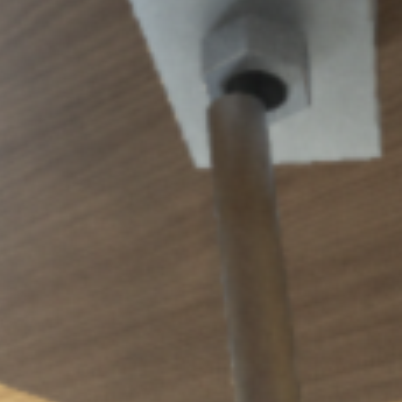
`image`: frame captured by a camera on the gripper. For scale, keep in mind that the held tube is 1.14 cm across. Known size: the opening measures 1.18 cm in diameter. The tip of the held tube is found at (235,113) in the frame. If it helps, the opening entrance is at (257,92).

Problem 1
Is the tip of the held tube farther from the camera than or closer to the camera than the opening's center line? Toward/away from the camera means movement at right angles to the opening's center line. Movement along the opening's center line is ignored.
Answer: farther
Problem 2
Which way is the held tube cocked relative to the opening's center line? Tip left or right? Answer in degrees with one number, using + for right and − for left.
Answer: -7
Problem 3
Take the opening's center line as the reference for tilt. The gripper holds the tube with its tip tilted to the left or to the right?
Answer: The tip is tilted to the left.
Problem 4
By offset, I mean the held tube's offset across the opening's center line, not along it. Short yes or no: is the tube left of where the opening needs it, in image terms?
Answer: Yes
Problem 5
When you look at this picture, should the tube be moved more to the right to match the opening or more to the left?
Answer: right
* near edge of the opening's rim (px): (257,70)
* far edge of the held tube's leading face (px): (235,132)
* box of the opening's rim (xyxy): [225, 70, 289, 112]
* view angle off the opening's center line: 52 degrees
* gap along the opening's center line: 2 mm
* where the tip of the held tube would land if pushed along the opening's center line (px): (236,103)
